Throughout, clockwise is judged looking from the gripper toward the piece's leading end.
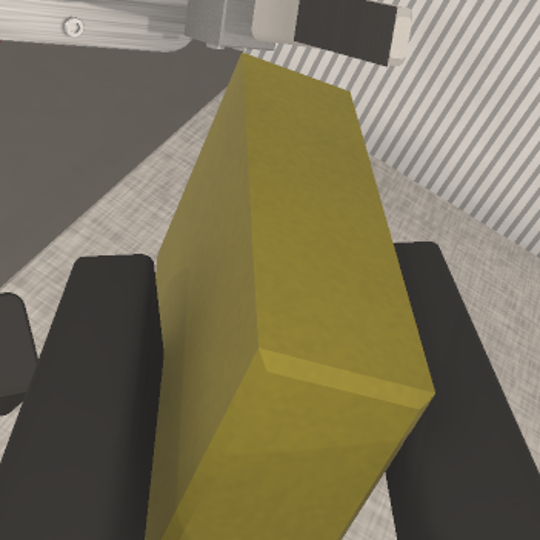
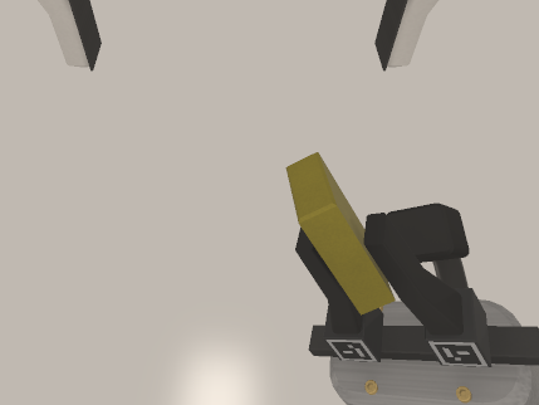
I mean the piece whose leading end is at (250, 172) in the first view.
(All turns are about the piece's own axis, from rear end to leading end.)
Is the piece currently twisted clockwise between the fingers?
Yes
